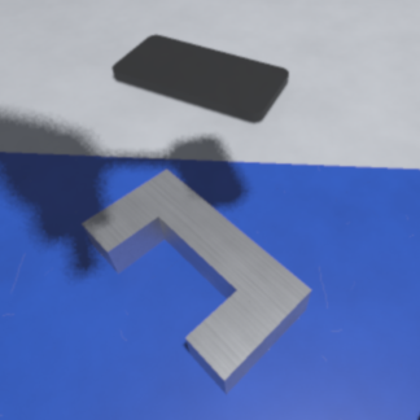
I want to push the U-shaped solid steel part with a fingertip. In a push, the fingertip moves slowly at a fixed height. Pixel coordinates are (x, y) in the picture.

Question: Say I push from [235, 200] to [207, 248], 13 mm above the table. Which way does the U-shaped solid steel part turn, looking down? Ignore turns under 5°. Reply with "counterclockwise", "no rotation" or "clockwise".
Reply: no rotation
